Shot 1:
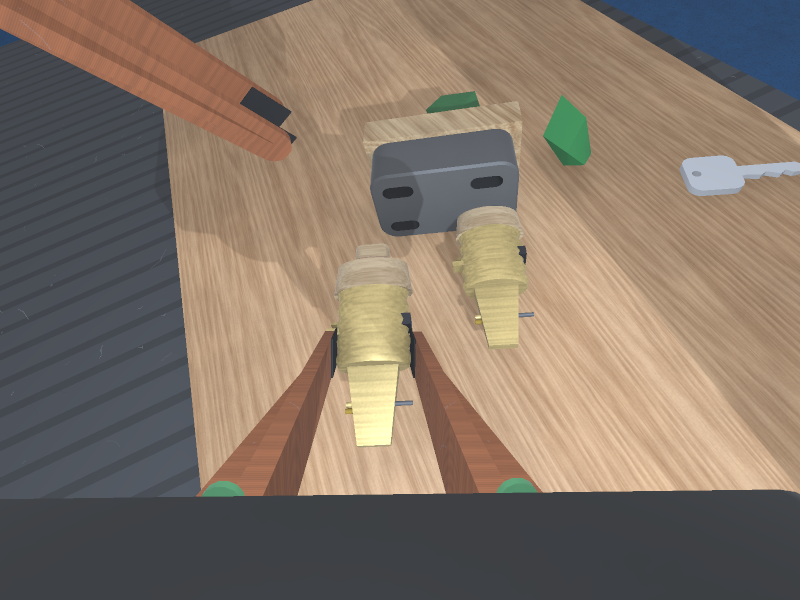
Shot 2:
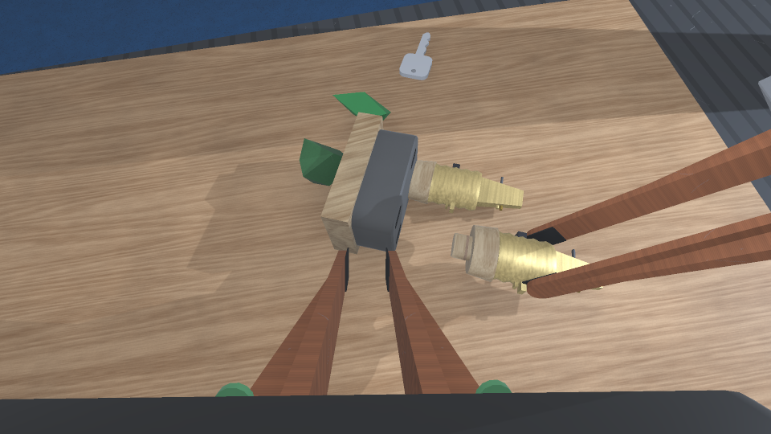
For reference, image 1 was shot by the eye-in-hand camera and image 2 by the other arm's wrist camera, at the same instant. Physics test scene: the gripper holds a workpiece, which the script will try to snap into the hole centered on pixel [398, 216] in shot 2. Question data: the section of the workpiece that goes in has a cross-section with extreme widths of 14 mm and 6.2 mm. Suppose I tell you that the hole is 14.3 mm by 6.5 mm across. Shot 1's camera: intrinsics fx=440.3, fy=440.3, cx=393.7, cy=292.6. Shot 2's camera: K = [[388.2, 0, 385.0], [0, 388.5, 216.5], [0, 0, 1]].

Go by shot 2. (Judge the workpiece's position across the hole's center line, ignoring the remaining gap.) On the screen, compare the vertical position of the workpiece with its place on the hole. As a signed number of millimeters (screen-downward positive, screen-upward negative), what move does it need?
-8.6 mm
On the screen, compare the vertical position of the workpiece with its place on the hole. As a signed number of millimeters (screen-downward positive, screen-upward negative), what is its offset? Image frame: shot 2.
+8.6 mm
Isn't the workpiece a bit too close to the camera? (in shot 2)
Yes
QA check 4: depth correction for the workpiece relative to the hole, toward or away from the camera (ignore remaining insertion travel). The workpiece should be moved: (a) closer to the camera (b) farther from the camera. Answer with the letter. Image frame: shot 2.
b
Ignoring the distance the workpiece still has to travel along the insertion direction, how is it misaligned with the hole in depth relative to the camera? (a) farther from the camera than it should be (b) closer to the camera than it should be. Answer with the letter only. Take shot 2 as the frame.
b
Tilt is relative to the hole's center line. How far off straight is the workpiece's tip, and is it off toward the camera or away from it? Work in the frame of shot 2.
7.0°, toward the camera
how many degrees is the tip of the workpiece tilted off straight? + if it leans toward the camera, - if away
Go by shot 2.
+7.0°
